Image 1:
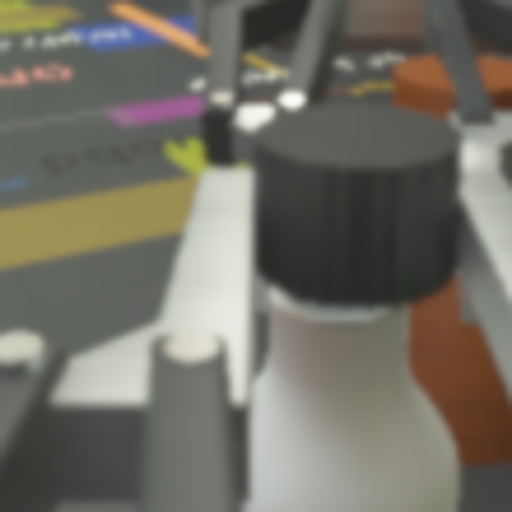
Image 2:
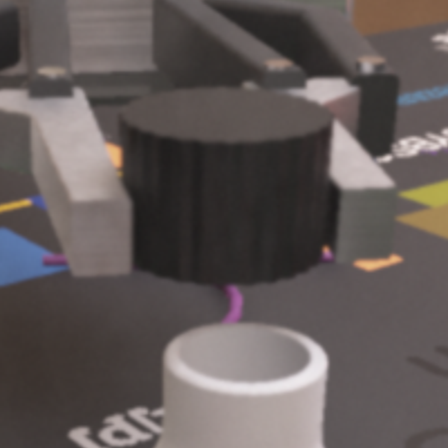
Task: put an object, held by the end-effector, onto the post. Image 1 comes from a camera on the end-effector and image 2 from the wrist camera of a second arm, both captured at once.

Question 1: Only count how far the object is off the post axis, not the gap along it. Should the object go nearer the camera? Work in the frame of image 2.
Yes

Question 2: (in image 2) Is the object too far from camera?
Yes

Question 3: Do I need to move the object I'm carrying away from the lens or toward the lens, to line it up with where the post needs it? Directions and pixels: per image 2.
I need to move it toward the lens.

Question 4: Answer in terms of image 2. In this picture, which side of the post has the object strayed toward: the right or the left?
It has strayed toward the left.

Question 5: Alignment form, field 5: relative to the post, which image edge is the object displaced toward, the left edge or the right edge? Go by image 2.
Left edge
